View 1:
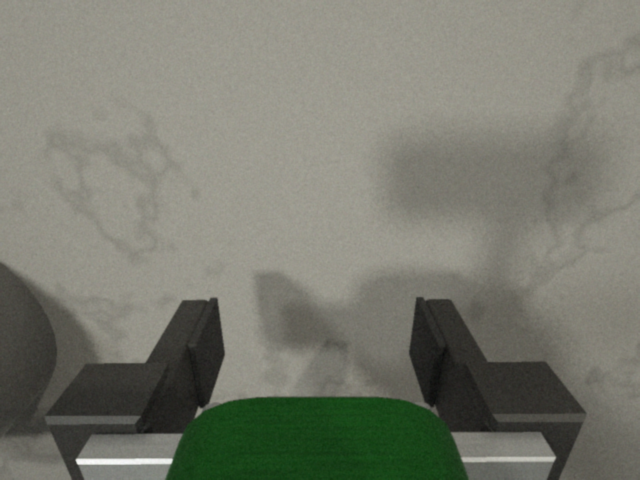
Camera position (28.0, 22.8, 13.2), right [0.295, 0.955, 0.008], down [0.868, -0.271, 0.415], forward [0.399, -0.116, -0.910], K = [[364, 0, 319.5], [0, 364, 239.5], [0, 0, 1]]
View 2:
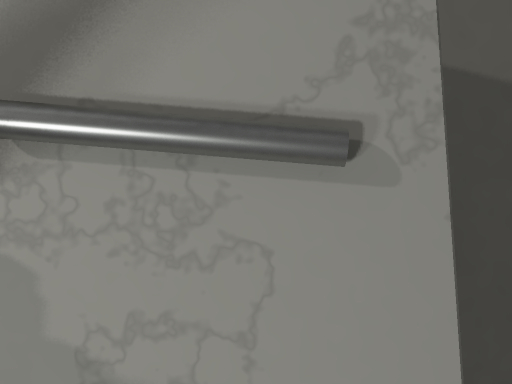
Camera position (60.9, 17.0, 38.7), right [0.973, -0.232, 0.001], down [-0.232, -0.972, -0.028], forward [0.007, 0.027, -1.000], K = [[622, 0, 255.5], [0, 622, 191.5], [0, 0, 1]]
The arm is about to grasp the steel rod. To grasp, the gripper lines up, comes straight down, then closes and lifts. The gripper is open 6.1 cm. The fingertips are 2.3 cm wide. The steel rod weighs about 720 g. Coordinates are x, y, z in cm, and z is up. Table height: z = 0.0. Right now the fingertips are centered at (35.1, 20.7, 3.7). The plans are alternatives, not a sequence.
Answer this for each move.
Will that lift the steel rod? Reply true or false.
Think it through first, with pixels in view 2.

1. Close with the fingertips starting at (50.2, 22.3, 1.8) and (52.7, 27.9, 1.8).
Open fingertips: (60, 164) and (79, 64)
Their height above the table: 1.8 cm
Way in: clear.
The fingers overlap it by 0.5 cm from their tips.
They meet a corner or a slope.
That's too steep for friction to hold.
Answer: false

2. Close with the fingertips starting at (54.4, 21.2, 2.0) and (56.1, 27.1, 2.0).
Open fingertips: (132, 165) and (137, 63)
Their height above the table: 2.0 cm
Way in: clear.
The fingers overlap it by 0.4 cm from their tips.
They meet a corner or a slope.
That's too steep for friction to hold.
Answer: false

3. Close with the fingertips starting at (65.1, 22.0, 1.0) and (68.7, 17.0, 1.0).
Open fingertips: (304, 113) and (379, 179)
Their height above the table: 1.0 cm
Way in: a finger hits the steel rod at (292, 125).
Answer: false

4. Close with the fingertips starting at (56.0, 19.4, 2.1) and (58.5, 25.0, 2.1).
Open fingertips: (165, 189) and (184, 88)
Their height above the table: 2.1 cm
Way in: clear.
The fingers overlap it by 0.3 cm from their tips.
They meet a corner or a slope.
That's too steep for friction to hold.
Answer: false

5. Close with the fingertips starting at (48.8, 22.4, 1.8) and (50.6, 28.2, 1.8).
Open fingertips: (36, 168) and (44, 66)
Their height above the table: 1.8 cm
Way in: clear.
The fingers overlap it by 0.6 cm from their tips.
They meet a corner or a slope.
That's too steep for friction to hold.
Answer: false

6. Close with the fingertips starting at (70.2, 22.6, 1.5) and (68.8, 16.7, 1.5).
Open fingertips: (383, 83) and (385, 184)
Their height above the table: 1.5 cm
Way in: clear.
Between the pads: nothing. They close 1.1 cm to the side of it.
Answer: false
